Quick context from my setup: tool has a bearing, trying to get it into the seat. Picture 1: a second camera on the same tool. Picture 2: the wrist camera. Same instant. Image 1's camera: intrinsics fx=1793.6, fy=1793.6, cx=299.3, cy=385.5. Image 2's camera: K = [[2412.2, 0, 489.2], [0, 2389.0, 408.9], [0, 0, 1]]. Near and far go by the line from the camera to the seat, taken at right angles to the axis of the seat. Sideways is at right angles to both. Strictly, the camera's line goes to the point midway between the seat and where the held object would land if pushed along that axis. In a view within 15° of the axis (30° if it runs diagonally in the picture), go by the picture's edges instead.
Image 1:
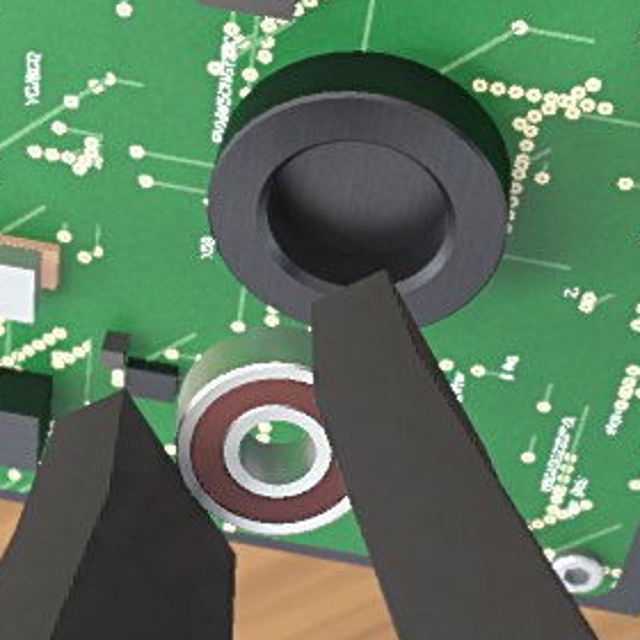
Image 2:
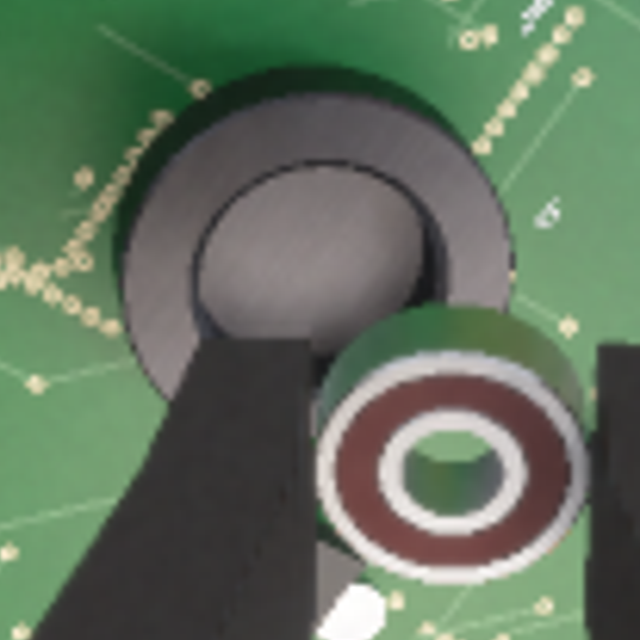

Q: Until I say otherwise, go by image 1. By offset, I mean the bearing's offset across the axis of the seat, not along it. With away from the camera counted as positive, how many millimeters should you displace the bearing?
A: -3 mm
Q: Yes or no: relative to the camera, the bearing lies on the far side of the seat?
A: Yes
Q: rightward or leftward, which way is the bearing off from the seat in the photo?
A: leftward
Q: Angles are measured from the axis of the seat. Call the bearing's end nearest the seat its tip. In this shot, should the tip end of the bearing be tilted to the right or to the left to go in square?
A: It should be tilted to the right.
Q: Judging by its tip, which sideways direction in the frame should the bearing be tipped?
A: Right
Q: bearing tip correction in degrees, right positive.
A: 6
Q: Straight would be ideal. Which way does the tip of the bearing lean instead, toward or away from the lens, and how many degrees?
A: Away from the lens, 12°
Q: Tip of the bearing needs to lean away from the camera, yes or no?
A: No
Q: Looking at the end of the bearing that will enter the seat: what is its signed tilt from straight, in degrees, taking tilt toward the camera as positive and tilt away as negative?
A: -12°
